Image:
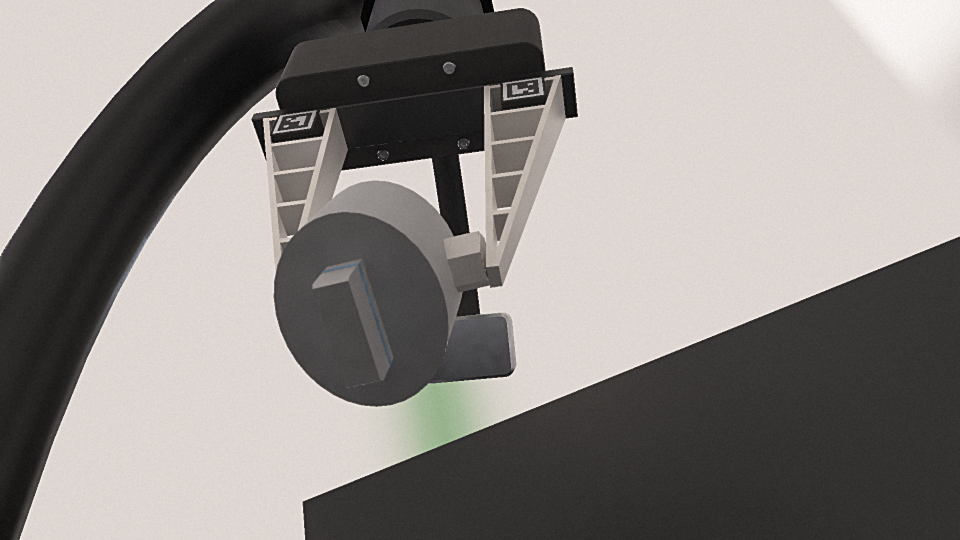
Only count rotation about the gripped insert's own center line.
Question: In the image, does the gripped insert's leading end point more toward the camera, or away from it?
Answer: toward

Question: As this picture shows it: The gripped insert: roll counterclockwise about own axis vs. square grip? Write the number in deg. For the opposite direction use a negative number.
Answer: 6.4

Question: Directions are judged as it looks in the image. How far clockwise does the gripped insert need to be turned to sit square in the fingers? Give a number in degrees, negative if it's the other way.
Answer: 6.4

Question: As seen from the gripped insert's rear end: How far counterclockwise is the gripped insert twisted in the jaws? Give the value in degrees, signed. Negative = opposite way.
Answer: -6.4

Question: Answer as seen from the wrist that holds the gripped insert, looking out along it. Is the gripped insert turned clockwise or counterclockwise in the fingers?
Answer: clockwise
